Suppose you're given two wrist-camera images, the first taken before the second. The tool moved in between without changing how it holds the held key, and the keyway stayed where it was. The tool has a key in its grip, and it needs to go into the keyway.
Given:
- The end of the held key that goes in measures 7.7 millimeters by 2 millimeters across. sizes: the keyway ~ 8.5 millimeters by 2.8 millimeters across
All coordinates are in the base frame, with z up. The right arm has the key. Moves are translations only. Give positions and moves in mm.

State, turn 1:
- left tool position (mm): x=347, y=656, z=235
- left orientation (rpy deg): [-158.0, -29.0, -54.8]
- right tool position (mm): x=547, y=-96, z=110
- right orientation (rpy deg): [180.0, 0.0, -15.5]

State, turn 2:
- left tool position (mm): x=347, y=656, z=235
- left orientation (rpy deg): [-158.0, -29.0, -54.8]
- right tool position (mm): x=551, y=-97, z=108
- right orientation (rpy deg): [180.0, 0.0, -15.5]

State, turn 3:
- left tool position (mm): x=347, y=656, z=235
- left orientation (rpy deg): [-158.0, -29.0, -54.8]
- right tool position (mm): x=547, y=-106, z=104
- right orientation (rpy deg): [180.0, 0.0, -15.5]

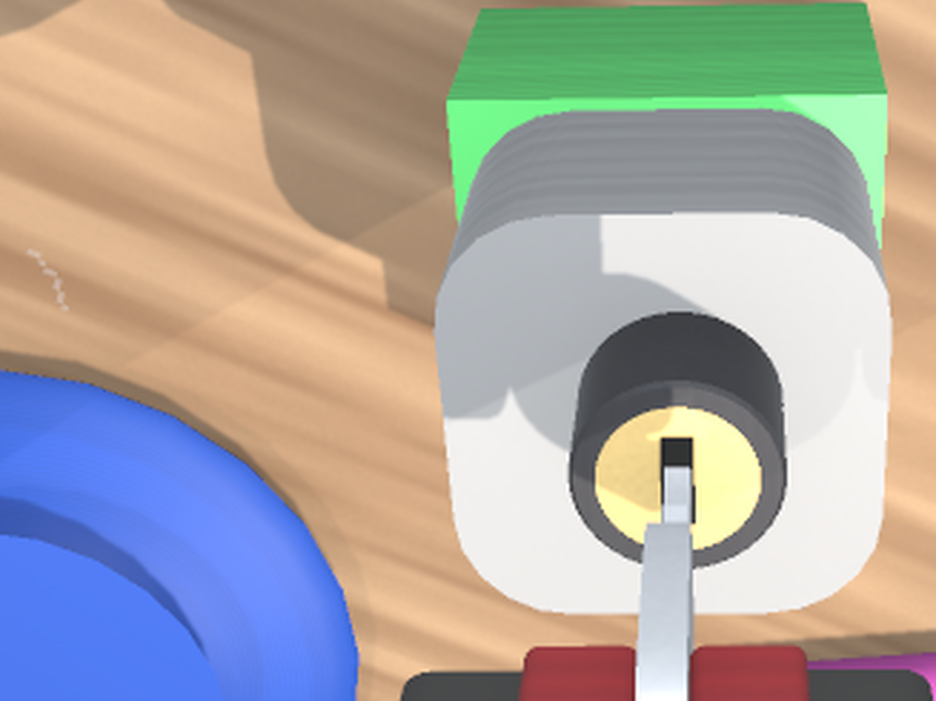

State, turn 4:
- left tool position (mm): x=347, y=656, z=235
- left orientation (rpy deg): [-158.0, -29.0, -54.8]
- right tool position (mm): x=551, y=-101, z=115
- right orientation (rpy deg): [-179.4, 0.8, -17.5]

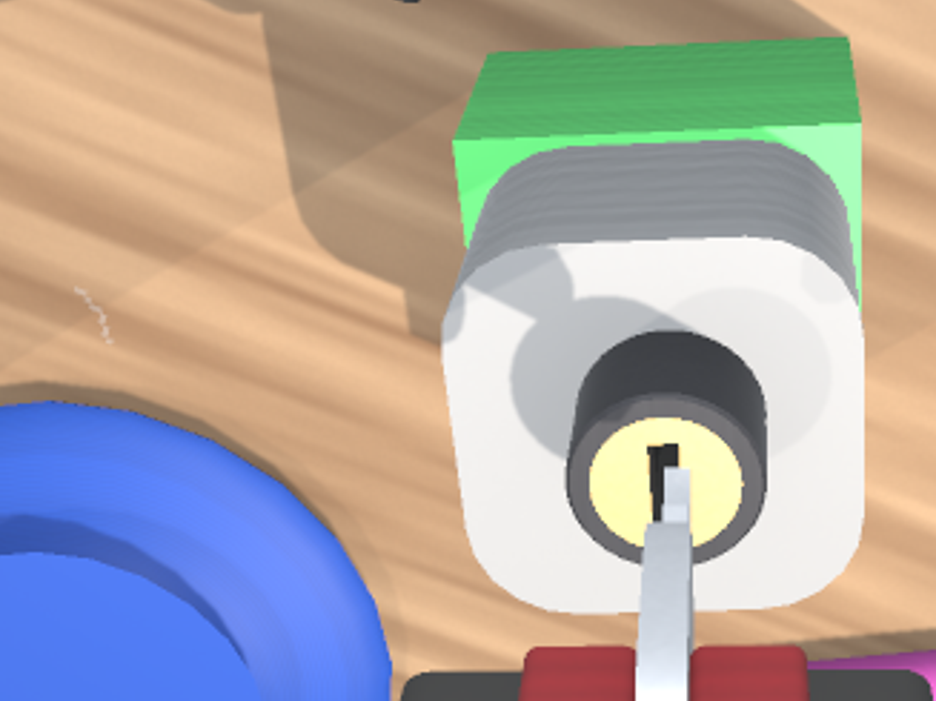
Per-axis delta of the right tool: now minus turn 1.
x=4, y=-5, z=5

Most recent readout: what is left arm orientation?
[-158.0, -29.0, -54.8]

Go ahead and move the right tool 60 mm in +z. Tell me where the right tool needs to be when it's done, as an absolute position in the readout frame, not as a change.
x=551, y=-101, z=175
